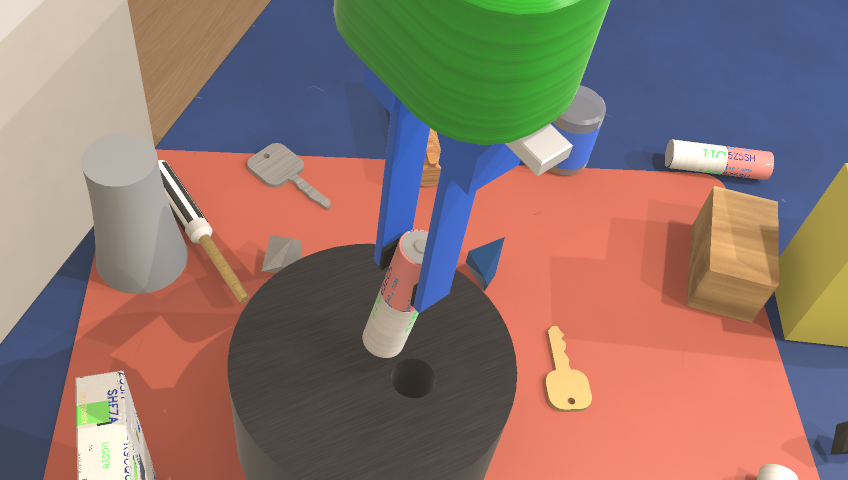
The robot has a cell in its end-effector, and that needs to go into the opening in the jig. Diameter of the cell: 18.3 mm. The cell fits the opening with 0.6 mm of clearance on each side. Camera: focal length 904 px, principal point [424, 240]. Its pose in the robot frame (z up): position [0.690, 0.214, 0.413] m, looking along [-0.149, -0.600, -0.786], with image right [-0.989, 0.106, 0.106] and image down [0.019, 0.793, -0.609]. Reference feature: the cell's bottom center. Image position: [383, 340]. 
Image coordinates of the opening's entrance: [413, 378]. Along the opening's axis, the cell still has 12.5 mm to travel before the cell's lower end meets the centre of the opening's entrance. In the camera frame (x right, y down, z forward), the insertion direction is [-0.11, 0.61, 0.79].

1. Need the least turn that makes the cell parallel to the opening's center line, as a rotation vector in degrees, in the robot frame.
[-1, 9, 0]
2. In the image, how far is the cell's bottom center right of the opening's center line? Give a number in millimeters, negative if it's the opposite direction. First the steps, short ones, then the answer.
Bottom at [383, 340], opening at [413, 378]
Gap along the axis ≈ 12.5 mm
Pushed straight in, it lands at [381, 354]
Its miss has a component of 35.6 px left
Scale that way ≈ 2.27 px/mm
Offset = 35.6 / 2.27 = 15.7 mm
=> -15.7
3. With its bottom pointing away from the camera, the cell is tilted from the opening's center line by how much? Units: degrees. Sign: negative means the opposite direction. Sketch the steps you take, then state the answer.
If it were straight, the cell would be seen about 32° from end-on
It's seen about 36° from end-on
Its back end leans 36 - 32 = 4° away from the camera, so its bottom points toward the camera
=> -4
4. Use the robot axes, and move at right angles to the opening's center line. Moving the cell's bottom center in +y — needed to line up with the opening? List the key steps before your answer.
Move right ≈ 15.6 mm, along [-0.97, 0.23, 0.00]
Move away from the camera ≈ -8.8 mm, along [-0.23, -0.97, 0.00]
y: 15.6 × 0.23 + -8.8 × -0.97 = 12.1 mm
=> Yes
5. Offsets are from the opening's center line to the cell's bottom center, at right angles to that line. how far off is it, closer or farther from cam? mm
farther, 8.8 mm
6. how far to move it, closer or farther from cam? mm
closer, 8.8 mm
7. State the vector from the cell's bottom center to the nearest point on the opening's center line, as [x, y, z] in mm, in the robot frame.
[-13.2, 12.2, 0.0]
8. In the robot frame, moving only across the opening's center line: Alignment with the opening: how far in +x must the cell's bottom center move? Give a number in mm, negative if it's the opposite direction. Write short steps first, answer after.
Move right ≈ 15.6 mm, along [-0.97, 0.23, 0.00]
Move away from the camera ≈ -8.8 mm, along [-0.23, -0.97, 0.00]
x: 15.6 × -0.97 + -8.8 × -0.23 = -13.1 mm
=> -13.1
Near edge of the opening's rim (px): [410, 397]
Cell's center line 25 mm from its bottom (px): [396, 307]
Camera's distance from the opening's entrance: 39.9 cm
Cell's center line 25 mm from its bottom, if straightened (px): [387, 308]
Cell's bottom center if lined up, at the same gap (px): [416, 363]
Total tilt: 9°
